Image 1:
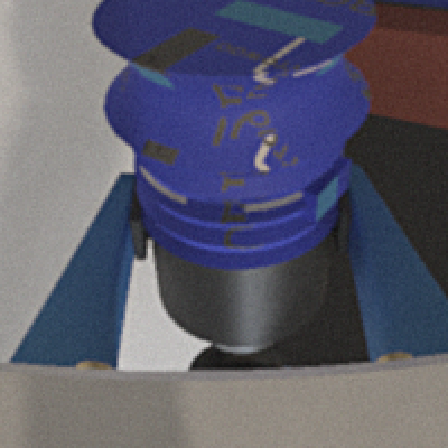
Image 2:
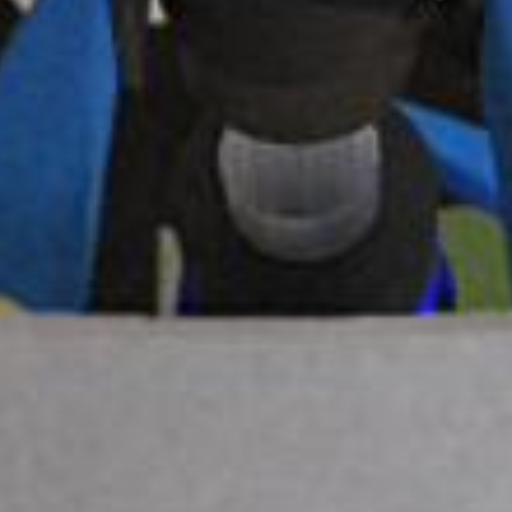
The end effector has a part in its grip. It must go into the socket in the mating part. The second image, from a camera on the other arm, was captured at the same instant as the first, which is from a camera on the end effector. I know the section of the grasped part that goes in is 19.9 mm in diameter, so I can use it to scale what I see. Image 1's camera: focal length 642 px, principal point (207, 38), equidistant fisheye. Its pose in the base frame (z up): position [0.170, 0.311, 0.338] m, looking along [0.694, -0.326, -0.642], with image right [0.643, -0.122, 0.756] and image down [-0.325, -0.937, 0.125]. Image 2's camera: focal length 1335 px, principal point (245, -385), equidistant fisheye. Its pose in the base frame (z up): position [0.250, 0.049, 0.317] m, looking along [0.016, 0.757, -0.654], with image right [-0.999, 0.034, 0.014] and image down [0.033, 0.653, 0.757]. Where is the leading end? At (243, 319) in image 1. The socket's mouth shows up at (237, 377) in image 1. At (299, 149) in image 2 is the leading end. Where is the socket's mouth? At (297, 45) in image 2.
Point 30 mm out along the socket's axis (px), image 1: (244, 302)
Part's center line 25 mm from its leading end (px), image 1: (241, 241)
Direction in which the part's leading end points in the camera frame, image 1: [0.05, 0.90, 0.44]
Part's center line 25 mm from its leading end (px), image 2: (307, 224)
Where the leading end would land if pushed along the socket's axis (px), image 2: (297, 46)
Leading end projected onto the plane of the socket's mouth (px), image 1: (237, 377)
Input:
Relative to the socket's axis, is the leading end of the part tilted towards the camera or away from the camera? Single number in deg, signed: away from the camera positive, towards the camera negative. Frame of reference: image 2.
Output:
-3
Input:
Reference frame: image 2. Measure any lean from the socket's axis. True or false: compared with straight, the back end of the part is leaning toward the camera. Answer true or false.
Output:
false
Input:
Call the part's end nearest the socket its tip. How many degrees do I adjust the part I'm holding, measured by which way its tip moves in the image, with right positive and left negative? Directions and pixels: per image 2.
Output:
2°
